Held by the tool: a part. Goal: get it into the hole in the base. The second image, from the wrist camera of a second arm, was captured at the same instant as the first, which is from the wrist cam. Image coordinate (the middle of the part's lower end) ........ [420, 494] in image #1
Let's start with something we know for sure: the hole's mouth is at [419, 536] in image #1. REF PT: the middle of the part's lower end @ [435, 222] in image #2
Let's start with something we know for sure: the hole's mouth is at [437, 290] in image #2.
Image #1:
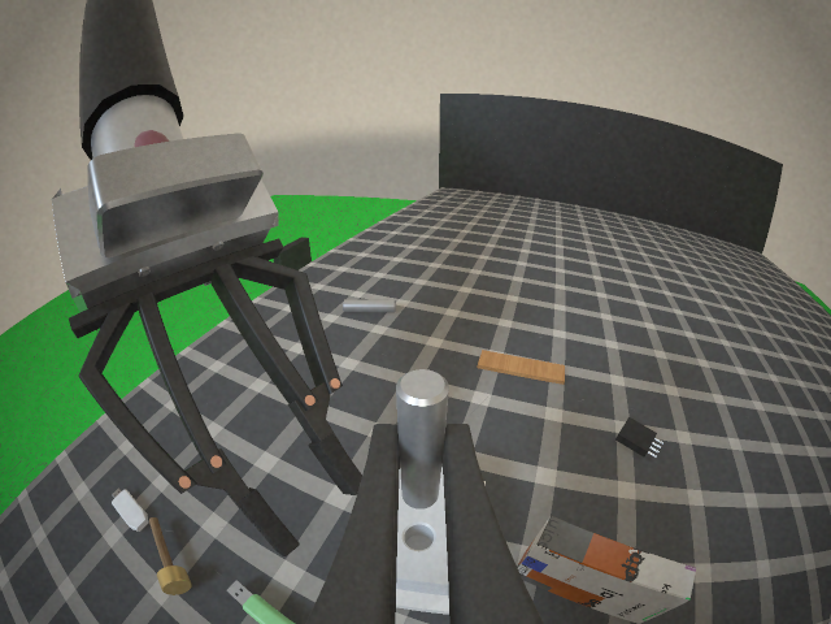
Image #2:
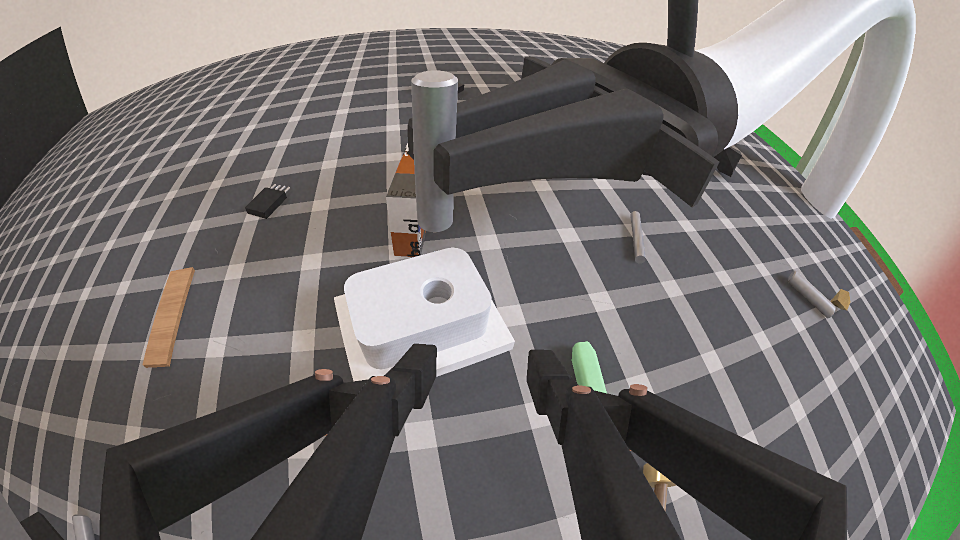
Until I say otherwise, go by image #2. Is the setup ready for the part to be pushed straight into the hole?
Yes. It's lined up and straight, so slide it straight in.
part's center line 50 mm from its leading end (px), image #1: [422, 390]
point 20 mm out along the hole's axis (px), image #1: [419, 517]
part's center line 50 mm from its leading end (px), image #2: [434, 84]
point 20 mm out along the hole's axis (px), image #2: [436, 258]
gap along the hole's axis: 39 mm
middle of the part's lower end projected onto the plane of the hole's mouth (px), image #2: [437, 290]
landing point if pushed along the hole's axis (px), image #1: [419, 536]
